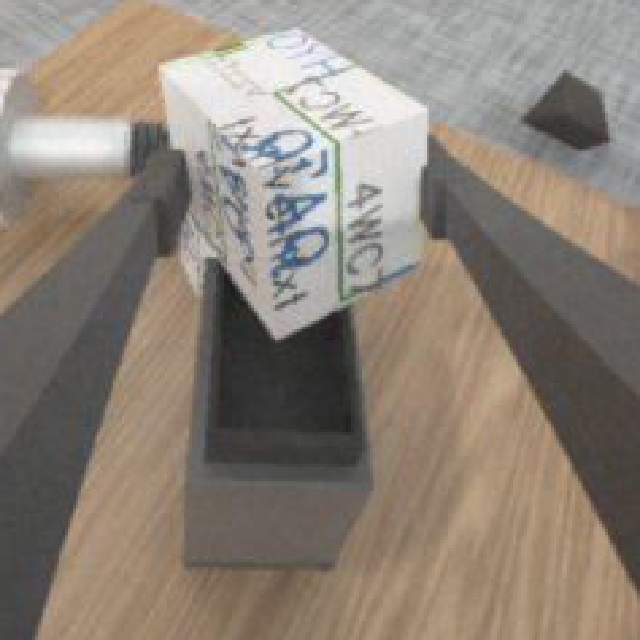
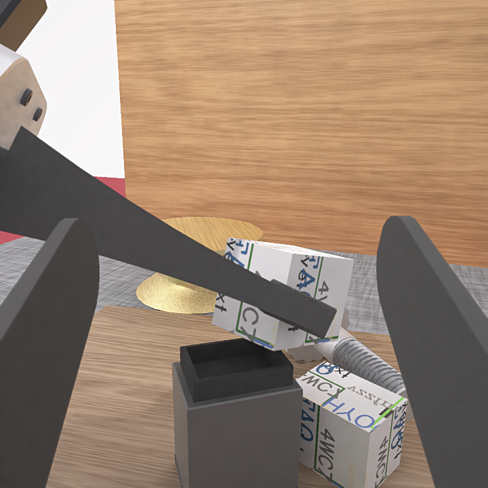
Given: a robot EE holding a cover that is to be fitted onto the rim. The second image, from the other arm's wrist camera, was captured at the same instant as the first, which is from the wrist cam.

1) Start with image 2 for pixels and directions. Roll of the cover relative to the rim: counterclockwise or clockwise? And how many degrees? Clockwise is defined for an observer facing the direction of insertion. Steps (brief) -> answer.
Across its bottom, its midline runs from (247, 321) to (308, 345)
Matched to the rim, that would run from (262, 321) to (292, 345)
So it's rolled about 29° counterclockwise
Final answer: Counterclockwise, 29°
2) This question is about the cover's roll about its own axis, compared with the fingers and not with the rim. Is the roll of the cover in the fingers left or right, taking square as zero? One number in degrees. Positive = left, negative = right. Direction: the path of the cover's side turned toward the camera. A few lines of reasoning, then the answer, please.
Across its bottom, its midline runs from (247, 321) to (308, 345)
Square in the fingers, that would run from (262, 321) to (293, 345)
So it's rolled about 28° right
Final answer: -28
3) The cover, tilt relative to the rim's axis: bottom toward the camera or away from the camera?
Toward
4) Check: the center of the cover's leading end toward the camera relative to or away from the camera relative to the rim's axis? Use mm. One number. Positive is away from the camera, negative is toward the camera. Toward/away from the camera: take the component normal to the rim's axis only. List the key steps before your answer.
Image 2: bottom at (276, 332), rim at (234, 355)
Image 1: bottom at (291, 234), rim at (283, 334)
Let g be the gap along the axis, d the offset away from image 2's camera, and s the offset to the right in image 2
s ≈ 16.4 mm
In image 2 it looks 8.9 mm out along the axis: 0.87 g + 0.5 d - 0.03 s = 8.9
In image 1 it looks -2.4 mm across the axis (right is positive): -0.99 d + 0.14 s = -2.4
Solving: g = 8.1 mm, d = 4.7 mm
Final answer: +4.7
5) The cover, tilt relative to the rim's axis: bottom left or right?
Left
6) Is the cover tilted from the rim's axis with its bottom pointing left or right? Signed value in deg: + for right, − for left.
-10
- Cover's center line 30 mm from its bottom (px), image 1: (282, 105)
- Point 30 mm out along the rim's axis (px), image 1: (301, 239)
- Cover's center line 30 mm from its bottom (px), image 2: (291, 259)
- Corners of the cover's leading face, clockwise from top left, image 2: (211, 324), (278, 319), (337, 341), (273, 351)
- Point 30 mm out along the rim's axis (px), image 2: (235, 284)
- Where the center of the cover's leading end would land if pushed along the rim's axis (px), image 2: (275, 351)
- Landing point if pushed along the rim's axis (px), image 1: (286, 257)
